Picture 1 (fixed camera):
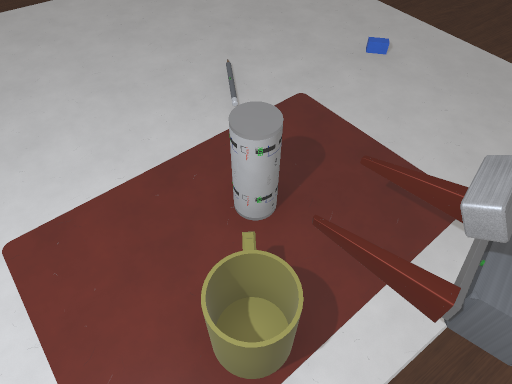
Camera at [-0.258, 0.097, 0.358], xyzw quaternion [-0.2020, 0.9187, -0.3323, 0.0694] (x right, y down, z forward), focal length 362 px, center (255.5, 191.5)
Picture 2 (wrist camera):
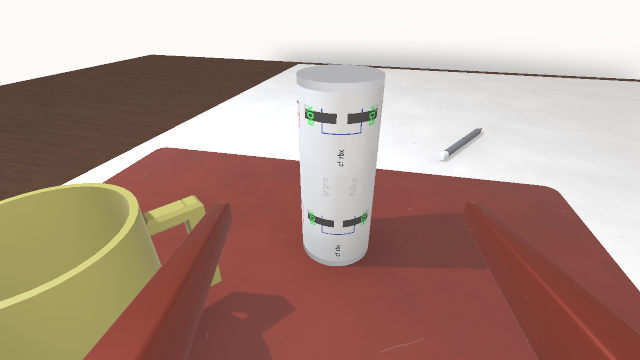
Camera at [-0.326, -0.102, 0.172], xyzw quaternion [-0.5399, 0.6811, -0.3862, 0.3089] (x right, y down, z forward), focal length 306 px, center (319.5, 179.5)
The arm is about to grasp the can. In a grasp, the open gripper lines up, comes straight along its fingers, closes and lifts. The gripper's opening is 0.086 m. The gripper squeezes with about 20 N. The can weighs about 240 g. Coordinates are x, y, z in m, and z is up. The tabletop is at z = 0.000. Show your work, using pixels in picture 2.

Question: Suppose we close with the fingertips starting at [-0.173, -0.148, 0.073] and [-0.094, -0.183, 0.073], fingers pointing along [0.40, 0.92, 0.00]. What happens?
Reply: Open fingertips: [337, 186] and [351, 133]
Their height above the table: 0.073 m
Way in: clear.
The fingers overlap it by 0.023 m from their tips.
Width at the pads: 0.051 m
Once gripped, the pads press on it about 10° from head-on.
Weight: about 240 g
Center of mass: [337, 170]
The pads can hold that.
Answer: It's held firmly, and lifts cleanly.
